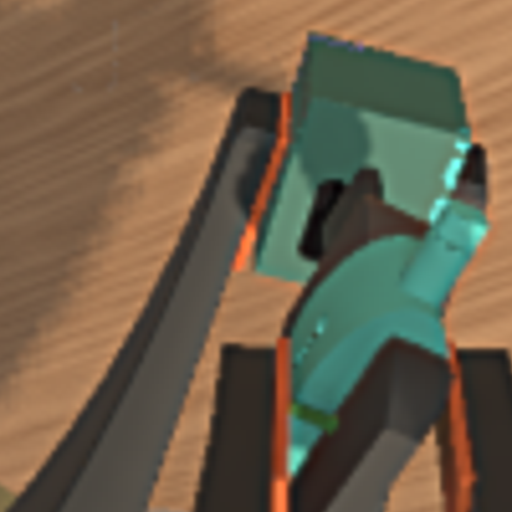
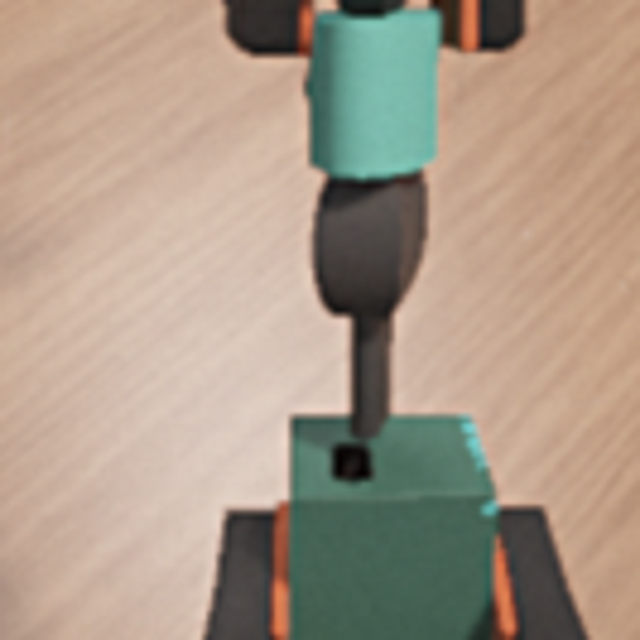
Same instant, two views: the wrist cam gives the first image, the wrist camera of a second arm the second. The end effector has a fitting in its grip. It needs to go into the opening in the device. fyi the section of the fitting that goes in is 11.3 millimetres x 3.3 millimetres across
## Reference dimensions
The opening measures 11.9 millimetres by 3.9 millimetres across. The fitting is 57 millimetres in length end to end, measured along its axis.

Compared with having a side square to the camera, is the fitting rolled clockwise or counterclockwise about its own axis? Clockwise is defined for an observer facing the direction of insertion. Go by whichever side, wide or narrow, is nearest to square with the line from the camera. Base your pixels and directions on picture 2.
Clockwise
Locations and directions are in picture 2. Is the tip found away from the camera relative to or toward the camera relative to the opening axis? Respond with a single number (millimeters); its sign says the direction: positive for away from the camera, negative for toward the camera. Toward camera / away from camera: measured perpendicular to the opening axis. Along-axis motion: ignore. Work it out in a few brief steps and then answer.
Picture 2: tip at [370, 423], opening at [351, 462]
Picture 1: tip at [352, 201], opening at [324, 221]
Let g be the gap along the axis, d the offset away from picture 2's camera, and s the offset to the right in picture 2
s ≈ 1.9 mm
In picture 2 it looks 4.1 mm out along the axis: 0.94 g + 0.34 d = 4.1
In picture 1 it looks -2.3 mm out along the axis: 0.49 g - 0.82 d + 0.3 s = -2.3
Solving: g = 2.5 mm, d = 5.0 mm
=> 5.0
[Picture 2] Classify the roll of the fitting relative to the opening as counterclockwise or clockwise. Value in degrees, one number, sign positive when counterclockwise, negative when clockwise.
-12
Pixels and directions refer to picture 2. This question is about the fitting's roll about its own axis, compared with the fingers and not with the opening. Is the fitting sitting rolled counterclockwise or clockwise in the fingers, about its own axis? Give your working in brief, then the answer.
Across its tip, its midline runs from [355, 422] to [385, 424]
Square in the fingers, that would run from [356, 424] to [384, 422]
So it's rolled about 27° clockwise
=> Clockwise
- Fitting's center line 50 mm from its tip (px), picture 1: [366, 443]
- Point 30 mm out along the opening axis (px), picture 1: [327, 352]
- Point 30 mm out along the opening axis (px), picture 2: [354, 175]
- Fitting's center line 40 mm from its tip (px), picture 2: [374, 43]
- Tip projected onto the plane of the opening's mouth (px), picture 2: [370, 446]
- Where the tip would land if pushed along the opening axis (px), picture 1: [351, 191]
